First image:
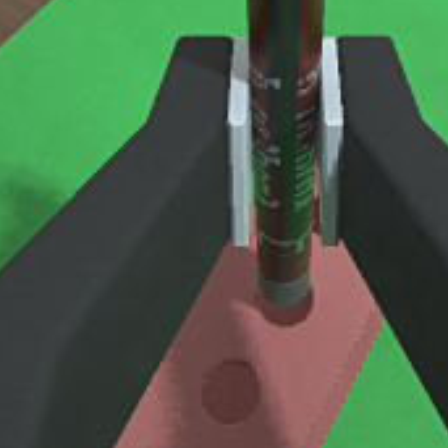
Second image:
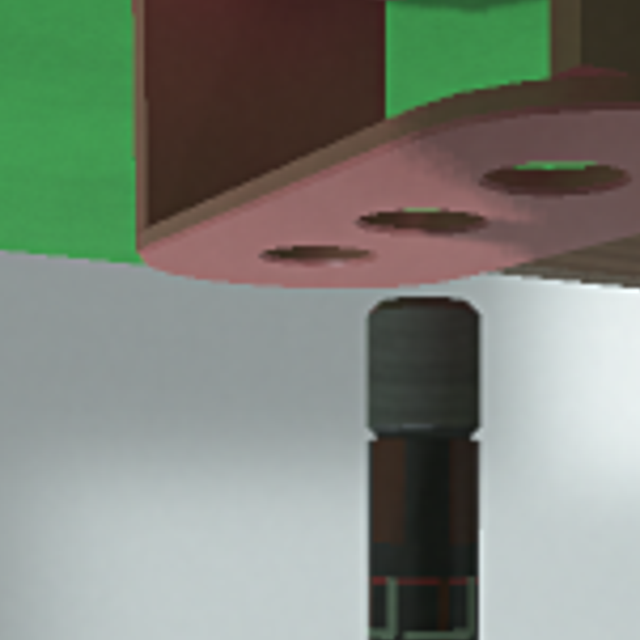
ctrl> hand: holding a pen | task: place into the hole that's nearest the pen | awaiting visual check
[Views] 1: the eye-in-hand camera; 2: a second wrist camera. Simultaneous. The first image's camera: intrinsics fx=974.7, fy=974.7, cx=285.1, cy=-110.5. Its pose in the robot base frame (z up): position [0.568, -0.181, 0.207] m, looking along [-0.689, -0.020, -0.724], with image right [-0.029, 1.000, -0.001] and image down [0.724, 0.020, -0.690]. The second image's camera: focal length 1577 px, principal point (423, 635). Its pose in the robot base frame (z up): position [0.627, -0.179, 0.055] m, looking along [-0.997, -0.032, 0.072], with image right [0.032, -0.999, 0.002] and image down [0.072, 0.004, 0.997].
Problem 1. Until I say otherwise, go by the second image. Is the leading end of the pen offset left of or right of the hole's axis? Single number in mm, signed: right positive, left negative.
0
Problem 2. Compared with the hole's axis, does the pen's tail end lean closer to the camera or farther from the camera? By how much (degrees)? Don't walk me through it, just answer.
0 degrees
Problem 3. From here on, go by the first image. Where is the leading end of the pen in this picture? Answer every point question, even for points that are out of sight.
(283, 282)
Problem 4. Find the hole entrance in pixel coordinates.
(284, 297)
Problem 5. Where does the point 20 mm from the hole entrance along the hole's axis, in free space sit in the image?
(284, 249)
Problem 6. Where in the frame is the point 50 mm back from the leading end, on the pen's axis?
(284, 137)
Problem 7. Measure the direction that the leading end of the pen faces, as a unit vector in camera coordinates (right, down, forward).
[0.00, 0.69, 0.72]
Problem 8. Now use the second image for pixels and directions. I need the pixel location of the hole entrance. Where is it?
(422, 223)
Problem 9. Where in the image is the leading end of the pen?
(424, 302)
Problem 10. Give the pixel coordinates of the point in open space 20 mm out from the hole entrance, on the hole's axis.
(423, 478)
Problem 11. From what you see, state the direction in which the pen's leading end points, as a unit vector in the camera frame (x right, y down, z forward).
[0.00, -1.00, -0.07]
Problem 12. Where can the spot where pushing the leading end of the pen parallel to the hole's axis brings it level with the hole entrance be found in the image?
(424, 223)
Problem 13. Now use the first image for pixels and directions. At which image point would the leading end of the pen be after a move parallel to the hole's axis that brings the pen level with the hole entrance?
(283, 296)
